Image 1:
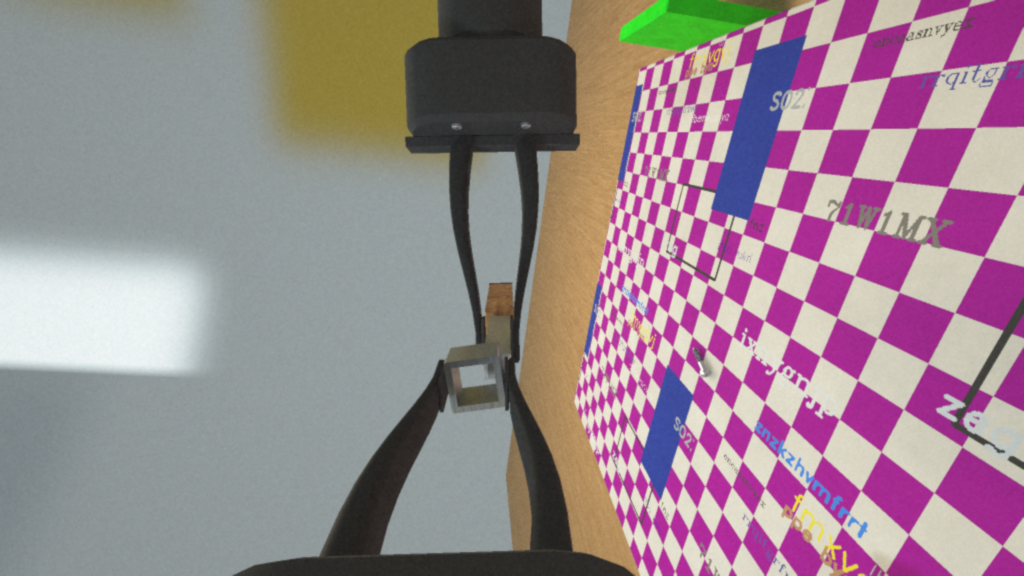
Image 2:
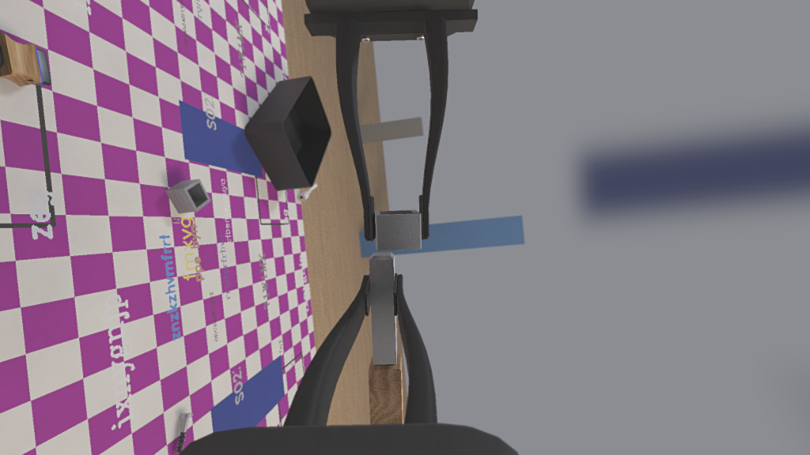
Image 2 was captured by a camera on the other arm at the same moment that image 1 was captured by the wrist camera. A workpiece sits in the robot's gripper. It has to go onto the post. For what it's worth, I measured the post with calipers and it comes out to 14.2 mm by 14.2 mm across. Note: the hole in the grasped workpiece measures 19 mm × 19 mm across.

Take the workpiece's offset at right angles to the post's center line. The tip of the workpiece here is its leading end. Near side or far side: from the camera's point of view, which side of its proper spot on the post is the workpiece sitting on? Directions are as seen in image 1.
Near side
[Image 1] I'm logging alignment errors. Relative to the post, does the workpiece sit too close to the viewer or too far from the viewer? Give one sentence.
It sits too close to the viewer.
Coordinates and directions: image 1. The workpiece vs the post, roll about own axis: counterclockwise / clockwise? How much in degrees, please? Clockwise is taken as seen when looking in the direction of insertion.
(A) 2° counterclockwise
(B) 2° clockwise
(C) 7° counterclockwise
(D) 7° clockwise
C
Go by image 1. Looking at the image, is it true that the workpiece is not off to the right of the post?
Yes
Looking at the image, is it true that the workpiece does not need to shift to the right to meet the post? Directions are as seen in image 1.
No
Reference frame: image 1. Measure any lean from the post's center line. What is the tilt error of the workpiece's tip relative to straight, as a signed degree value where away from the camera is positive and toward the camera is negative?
+2°
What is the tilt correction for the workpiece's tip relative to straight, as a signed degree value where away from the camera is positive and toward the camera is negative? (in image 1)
-2°
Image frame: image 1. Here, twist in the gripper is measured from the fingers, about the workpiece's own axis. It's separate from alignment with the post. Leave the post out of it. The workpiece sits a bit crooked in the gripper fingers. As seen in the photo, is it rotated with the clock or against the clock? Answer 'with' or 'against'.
against
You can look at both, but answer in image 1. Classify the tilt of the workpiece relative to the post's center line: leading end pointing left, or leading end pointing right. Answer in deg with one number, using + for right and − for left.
0
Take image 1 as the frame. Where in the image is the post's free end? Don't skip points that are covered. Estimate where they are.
(497, 368)
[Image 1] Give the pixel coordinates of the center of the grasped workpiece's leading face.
(478, 368)
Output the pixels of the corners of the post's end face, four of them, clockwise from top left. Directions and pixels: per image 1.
(487, 359), (507, 359), (507, 377), (487, 377)
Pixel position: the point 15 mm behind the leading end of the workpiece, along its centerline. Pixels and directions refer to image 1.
(475, 380)
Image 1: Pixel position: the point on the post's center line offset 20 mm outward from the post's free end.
(496, 387)
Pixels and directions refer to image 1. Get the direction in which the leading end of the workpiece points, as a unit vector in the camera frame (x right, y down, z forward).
[-0.01, -0.21, 0.98]
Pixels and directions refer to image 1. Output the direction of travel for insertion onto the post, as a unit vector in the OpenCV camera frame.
[-0.02, -0.25, 0.97]
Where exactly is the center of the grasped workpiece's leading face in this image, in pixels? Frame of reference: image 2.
(397, 245)
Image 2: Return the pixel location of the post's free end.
(382, 254)
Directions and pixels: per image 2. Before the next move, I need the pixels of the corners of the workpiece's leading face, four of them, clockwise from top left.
(375, 242), (415, 240), (421, 249), (376, 251)
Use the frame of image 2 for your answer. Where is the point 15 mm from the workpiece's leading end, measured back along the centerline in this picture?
(396, 220)
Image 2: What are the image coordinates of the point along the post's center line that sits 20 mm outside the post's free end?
(381, 221)
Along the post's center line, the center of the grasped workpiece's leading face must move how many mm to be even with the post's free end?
6 mm
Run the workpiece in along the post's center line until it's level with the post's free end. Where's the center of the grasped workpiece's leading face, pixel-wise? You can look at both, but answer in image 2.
(397, 254)
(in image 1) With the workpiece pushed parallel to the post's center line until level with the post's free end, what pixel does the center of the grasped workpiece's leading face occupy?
(478, 363)
